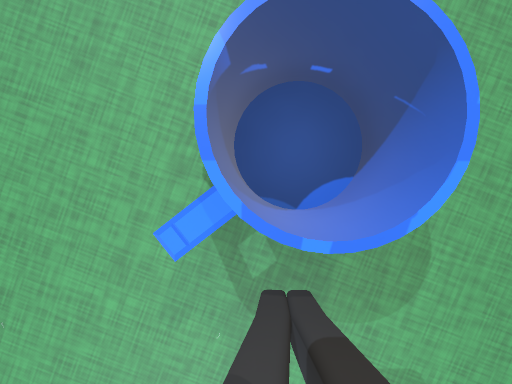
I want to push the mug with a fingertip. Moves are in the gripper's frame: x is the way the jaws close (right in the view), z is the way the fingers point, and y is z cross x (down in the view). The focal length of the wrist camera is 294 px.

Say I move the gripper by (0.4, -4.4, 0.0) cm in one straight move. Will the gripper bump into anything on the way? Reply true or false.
true

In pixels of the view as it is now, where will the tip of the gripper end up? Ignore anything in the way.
(296, 197)

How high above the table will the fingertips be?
5.5 cm
